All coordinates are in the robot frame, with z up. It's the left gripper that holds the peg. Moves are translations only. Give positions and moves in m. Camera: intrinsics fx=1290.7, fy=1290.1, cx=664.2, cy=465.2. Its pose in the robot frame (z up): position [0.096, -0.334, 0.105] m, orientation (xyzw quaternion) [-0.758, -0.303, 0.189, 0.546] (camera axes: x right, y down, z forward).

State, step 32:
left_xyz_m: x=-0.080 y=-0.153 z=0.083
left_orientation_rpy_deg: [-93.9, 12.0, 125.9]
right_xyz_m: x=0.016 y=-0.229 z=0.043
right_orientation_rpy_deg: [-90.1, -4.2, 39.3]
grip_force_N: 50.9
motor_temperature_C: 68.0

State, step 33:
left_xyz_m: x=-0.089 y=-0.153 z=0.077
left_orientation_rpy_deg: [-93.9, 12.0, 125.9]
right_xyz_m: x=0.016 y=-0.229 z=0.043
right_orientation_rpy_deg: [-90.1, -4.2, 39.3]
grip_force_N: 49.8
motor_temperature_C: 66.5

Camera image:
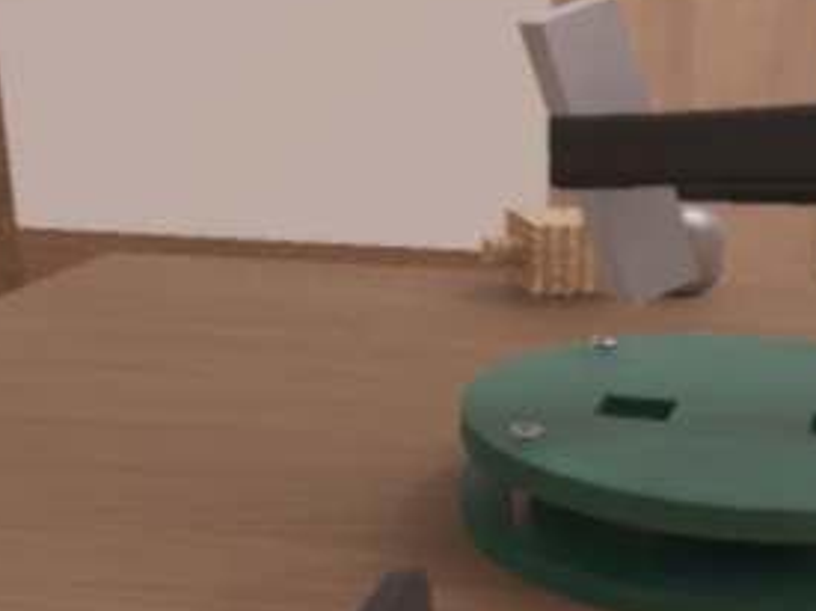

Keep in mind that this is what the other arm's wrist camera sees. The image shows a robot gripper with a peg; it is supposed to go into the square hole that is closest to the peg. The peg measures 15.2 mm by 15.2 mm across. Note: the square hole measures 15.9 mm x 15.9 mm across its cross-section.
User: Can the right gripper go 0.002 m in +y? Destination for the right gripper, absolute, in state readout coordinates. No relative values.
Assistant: x=0.016 y=-0.227 z=0.043

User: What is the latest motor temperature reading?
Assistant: 66.5 C
